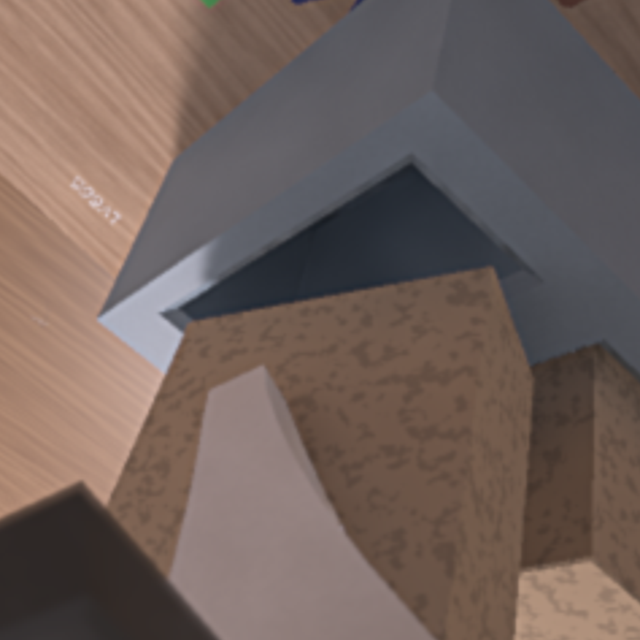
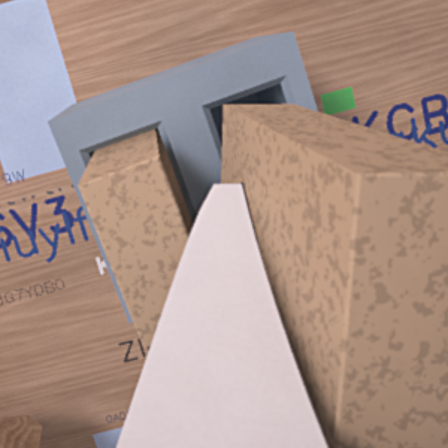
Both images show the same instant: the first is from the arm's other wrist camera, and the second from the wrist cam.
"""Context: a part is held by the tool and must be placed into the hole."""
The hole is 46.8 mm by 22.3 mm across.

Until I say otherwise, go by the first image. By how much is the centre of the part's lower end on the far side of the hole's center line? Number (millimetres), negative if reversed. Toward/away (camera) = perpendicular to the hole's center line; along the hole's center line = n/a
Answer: 4
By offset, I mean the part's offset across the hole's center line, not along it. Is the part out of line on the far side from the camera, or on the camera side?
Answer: On the far side from the camera, 4 mm.
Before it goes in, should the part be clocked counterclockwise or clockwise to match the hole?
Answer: counterclockwise
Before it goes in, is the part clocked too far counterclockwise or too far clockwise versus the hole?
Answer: clockwise
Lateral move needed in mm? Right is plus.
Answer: -5 mm
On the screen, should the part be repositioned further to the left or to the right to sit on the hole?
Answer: It should be repositioned further to the left.
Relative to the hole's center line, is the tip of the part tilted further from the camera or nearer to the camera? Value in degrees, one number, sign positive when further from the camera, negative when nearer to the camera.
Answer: 4
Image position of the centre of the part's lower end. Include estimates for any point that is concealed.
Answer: x=348, y=347
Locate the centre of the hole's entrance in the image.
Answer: x=327, y=299
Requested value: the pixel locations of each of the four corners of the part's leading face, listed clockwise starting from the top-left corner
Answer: x=192, y=322, x=490, y=267, x=529, y=375, x=242, y=406
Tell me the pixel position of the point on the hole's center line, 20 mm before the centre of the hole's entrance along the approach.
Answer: x=299, y=401
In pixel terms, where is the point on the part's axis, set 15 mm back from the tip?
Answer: x=328, y=420
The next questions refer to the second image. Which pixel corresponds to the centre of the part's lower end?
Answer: x=254, y=180
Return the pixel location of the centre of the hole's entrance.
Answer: x=270, y=169
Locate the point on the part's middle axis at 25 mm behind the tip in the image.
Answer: x=285, y=208
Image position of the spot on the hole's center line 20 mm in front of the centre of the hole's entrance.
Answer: x=290, y=188
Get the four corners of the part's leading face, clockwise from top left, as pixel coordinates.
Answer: x=224, y=105, x=291, y=105, x=283, y=250, x=219, y=252
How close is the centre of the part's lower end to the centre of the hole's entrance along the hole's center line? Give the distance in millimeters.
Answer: 5 mm
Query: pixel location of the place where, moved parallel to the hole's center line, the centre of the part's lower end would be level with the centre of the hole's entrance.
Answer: x=251, y=176
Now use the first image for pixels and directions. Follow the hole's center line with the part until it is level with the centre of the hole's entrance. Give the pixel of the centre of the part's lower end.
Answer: x=354, y=324
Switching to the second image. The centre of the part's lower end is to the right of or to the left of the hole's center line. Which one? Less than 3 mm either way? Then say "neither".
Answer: Left
